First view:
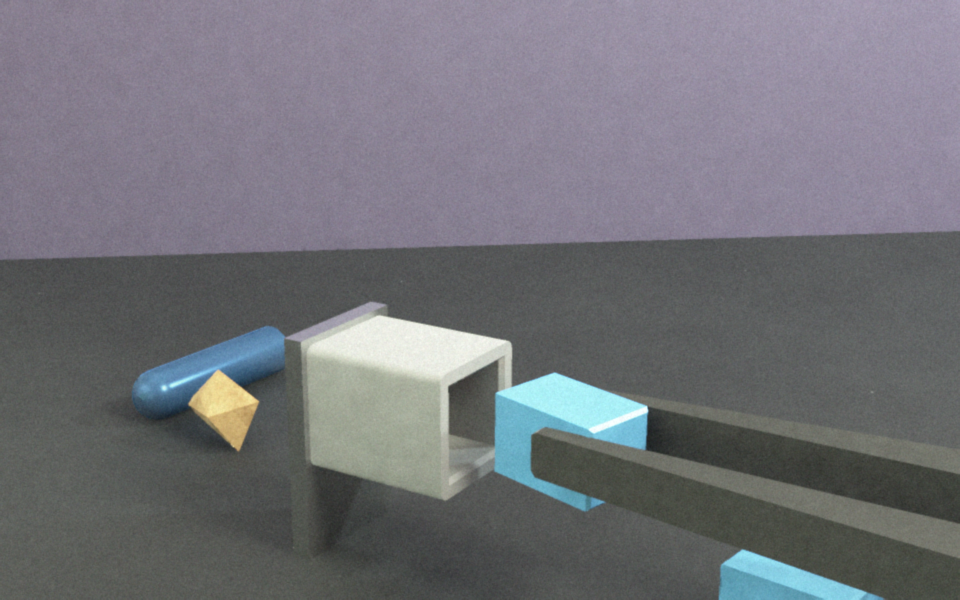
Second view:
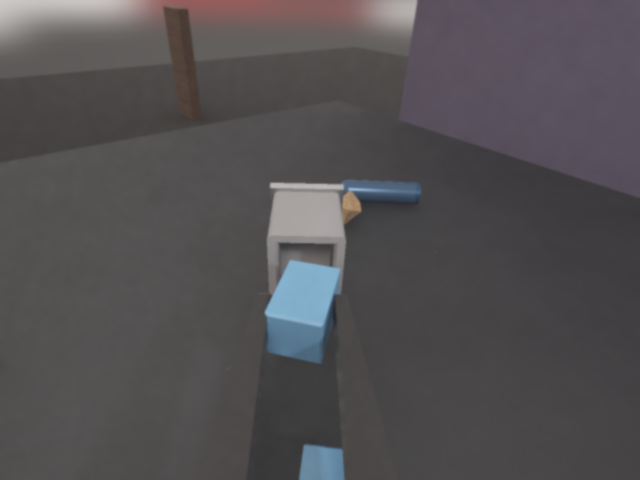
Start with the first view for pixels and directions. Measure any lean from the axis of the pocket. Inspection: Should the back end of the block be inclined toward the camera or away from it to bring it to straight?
The back end should be inclined 13° away from the camera.
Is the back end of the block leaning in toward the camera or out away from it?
toward
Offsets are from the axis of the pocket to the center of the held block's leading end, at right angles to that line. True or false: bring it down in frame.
True
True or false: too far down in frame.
False
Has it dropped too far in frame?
No
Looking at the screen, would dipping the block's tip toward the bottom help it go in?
Yes
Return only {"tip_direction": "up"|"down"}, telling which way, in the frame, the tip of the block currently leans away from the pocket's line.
{"tip_direction": "up"}
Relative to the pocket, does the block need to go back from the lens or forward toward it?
Forward toward the lens, 3 mm.
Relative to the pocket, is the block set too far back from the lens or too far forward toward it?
Too far back from the lens, 3 mm.
